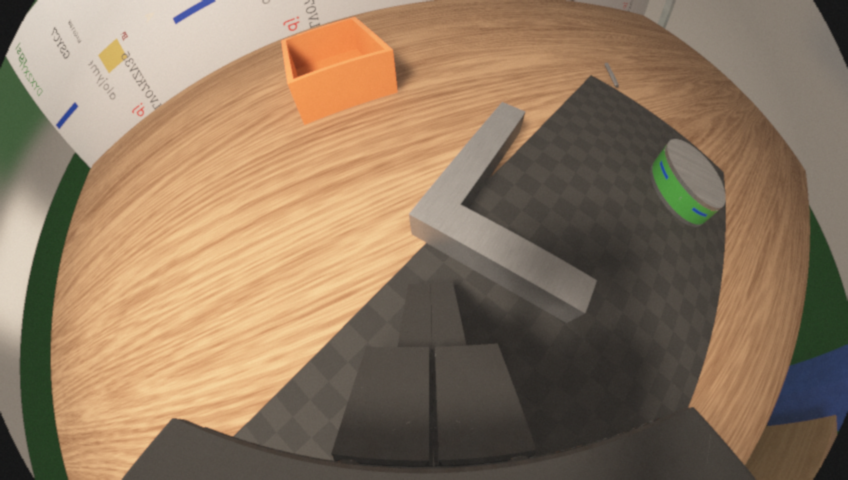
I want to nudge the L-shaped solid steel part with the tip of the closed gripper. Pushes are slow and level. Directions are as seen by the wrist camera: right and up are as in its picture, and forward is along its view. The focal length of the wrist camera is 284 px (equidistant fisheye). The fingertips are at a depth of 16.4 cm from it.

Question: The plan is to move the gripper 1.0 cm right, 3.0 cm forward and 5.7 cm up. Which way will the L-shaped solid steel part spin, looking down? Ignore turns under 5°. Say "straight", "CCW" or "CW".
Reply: CW

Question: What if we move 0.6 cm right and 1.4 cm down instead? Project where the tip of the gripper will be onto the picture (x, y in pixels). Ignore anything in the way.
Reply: (440, 318)

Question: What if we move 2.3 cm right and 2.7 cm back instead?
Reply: (477, 305)
